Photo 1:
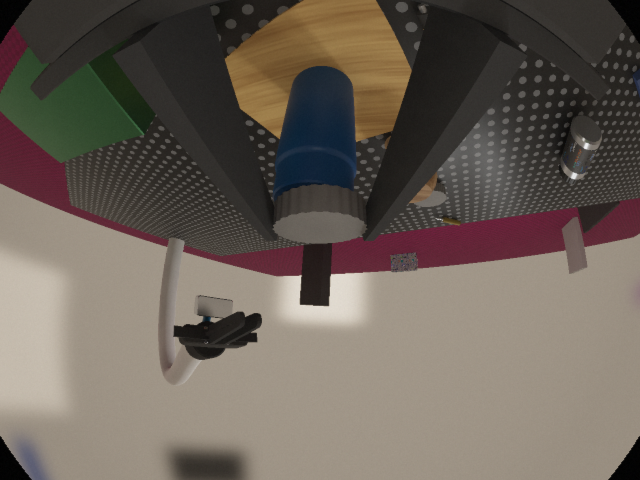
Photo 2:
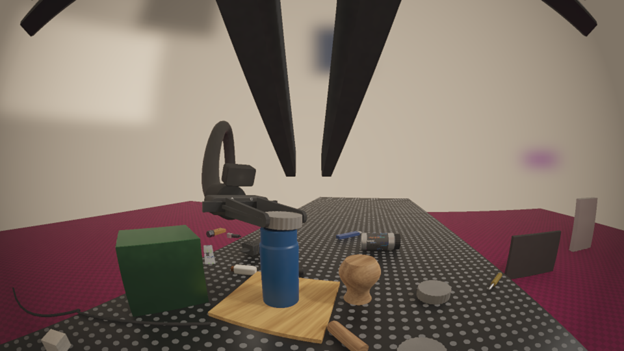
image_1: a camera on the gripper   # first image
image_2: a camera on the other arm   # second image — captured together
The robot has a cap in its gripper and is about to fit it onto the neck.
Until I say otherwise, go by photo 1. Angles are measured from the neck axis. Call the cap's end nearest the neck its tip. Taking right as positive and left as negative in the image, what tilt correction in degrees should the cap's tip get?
3°
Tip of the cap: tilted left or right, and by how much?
Left by 3°
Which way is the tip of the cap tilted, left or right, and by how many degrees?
Left, 3 degrees
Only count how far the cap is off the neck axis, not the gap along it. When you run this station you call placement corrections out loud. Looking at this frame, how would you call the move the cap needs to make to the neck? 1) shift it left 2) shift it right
1
